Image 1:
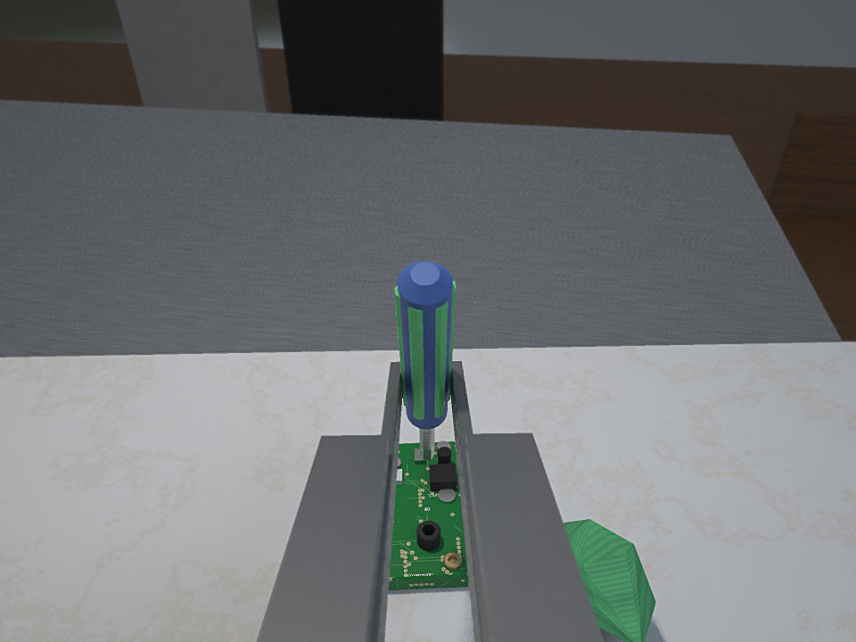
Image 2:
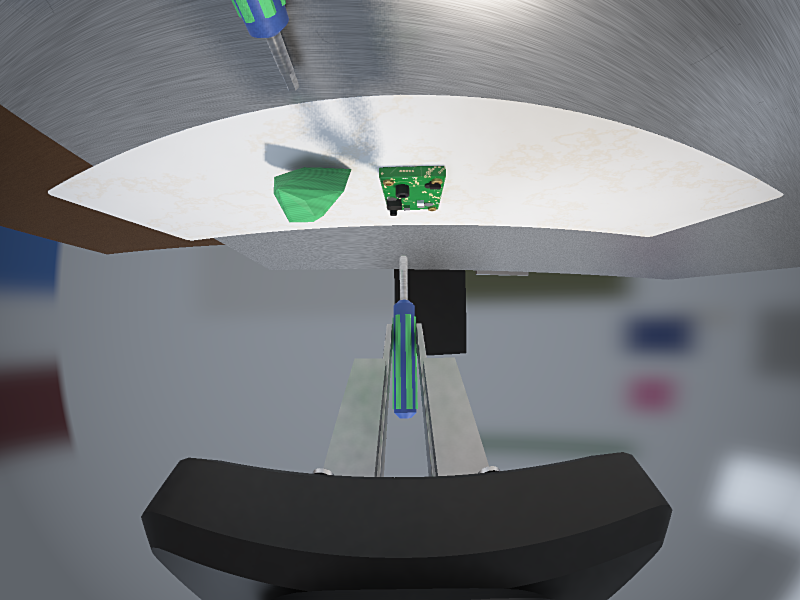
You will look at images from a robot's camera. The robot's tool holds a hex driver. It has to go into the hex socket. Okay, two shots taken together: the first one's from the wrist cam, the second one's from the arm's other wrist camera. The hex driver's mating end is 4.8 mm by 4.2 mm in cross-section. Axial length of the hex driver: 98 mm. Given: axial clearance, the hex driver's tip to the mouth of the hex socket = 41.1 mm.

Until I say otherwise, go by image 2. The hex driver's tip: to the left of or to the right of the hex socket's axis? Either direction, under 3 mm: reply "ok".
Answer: ok

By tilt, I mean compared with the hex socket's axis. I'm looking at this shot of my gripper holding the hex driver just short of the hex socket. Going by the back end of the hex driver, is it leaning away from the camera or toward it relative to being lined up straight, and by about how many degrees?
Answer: Toward the camera, 19°
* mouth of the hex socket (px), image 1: (428, 530)
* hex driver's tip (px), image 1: (427, 455)
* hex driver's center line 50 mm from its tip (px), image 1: (426, 382)
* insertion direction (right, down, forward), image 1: [0.01, 0.81, 0.59]
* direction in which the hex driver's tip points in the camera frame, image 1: [0.00, 0.57, 0.82]
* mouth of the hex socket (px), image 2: (402, 196)
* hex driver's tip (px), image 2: (403, 256)
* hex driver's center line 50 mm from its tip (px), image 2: (404, 333)
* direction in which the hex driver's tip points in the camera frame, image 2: [-0.01, -0.94, 0.35]
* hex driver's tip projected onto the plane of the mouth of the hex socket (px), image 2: (402, 196)
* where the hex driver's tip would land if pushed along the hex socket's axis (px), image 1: (428, 529)

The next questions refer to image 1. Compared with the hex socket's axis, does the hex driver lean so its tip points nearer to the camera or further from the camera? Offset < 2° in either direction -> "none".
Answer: further

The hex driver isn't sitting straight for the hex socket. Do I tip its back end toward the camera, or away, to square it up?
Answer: Away
